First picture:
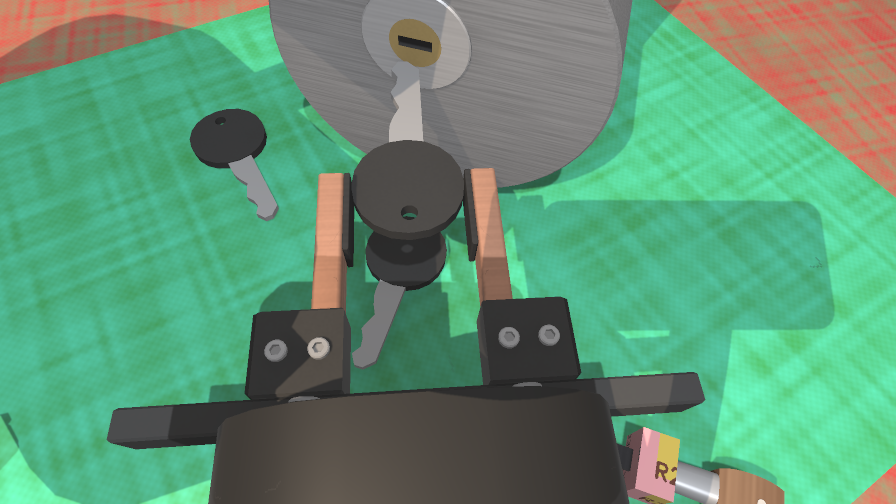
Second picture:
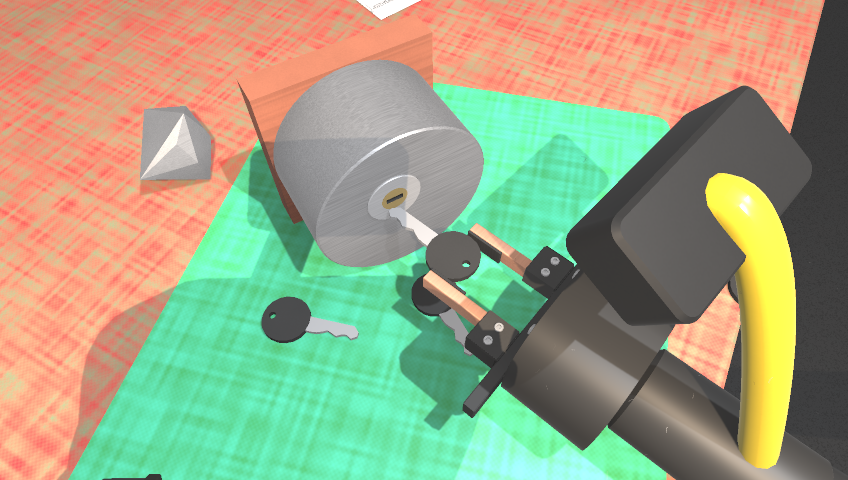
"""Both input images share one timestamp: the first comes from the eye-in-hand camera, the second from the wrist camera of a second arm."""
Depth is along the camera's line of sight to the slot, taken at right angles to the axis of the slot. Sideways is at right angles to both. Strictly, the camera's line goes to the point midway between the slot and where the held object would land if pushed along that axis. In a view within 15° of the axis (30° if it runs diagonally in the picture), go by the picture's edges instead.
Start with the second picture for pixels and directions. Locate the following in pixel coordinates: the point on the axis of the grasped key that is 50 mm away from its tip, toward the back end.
(466, 265)
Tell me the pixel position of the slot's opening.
(394, 198)
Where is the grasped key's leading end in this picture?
(390, 210)
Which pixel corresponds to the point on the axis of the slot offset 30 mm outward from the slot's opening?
(424, 240)
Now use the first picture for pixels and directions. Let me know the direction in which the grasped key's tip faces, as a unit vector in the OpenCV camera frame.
[-0.07, -0.88, 0.46]
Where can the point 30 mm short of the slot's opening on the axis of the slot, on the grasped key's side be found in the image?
(377, 123)
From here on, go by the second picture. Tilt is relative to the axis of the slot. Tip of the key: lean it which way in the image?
Right
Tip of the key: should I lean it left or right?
Right.
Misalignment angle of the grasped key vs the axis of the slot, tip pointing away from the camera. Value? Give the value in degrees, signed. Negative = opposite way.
-8
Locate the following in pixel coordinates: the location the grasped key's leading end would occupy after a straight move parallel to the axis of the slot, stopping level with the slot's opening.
(389, 209)
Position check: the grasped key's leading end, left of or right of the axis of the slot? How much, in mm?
Left, 5.4 mm
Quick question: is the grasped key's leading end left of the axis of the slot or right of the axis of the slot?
Left
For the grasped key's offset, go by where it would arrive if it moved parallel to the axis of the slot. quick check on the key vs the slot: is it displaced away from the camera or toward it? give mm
away from the camera, 6.0 mm
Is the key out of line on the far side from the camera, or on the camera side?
On the far side from the camera, 6.0 mm.
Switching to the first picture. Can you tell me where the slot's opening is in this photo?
(415, 43)
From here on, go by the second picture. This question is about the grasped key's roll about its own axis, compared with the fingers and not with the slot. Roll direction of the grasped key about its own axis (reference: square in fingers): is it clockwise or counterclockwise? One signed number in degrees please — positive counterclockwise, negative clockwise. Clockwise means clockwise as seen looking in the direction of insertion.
0
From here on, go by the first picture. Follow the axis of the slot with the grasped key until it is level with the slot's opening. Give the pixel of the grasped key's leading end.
(403, 63)
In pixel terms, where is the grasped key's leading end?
(402, 64)
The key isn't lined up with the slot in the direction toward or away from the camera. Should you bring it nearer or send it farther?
Nearer
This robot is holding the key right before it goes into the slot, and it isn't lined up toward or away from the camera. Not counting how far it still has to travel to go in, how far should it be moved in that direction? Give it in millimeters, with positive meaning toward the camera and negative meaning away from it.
+8.0 mm
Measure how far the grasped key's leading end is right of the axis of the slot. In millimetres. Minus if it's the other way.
-0.5
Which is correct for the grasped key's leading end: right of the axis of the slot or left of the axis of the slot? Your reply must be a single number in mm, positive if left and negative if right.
0.5
